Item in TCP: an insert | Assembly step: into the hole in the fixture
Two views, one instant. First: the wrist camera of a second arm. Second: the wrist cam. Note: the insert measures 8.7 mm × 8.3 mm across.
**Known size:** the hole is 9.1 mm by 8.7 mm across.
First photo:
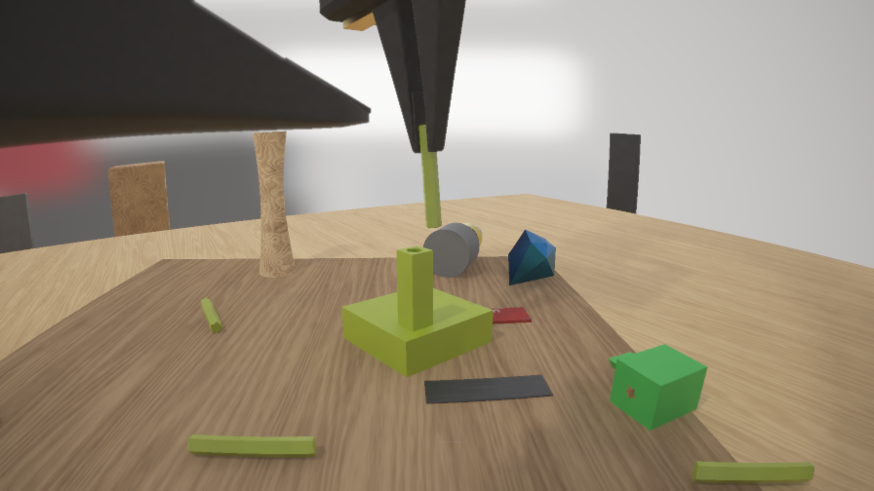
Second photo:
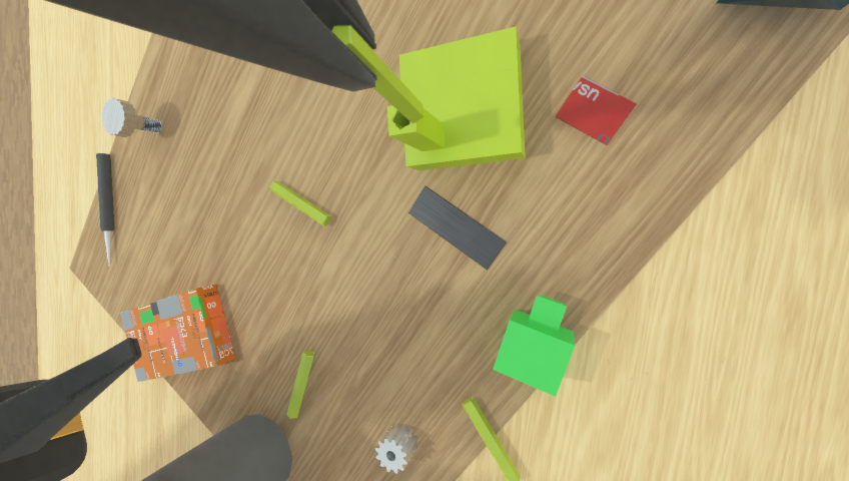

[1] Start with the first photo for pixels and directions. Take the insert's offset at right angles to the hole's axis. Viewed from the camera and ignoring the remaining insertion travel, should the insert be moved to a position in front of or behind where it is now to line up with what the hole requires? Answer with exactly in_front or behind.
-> in_front
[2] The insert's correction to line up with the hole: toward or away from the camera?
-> Toward
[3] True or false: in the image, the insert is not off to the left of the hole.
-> True
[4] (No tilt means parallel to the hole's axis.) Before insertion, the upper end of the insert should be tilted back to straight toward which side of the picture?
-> Right
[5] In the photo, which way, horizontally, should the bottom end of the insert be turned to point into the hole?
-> Left
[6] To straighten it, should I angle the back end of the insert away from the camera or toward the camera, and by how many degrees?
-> Toward the camera, 5 degrees
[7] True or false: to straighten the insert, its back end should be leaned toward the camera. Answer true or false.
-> true
